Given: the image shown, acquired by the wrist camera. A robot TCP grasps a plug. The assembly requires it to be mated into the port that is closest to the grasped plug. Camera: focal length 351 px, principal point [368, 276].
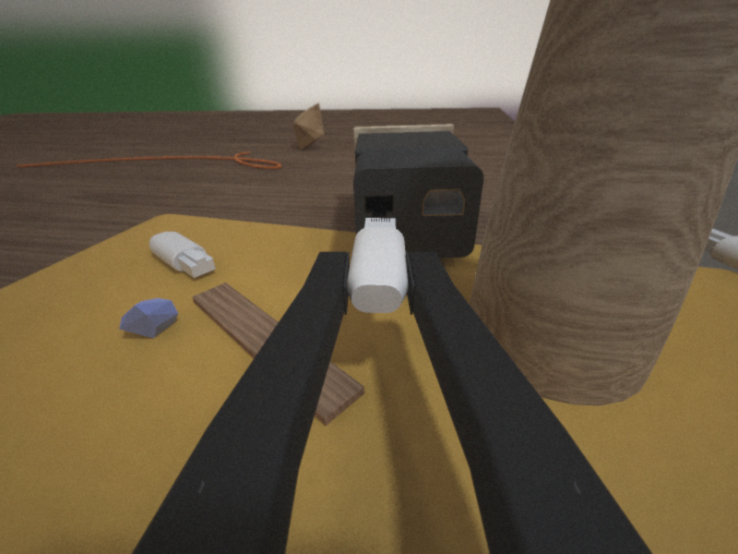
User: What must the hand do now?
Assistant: Tilt the plug's rear end 2 degrees to the right, pivoting on its tip. Then slide it straight in.
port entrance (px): [379, 204]
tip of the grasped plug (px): [380, 225]
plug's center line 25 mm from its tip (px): [378, 254]
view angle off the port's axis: 20 degrees
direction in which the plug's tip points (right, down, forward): [0.05, -0.52, 0.85]
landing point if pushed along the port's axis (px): [379, 203]
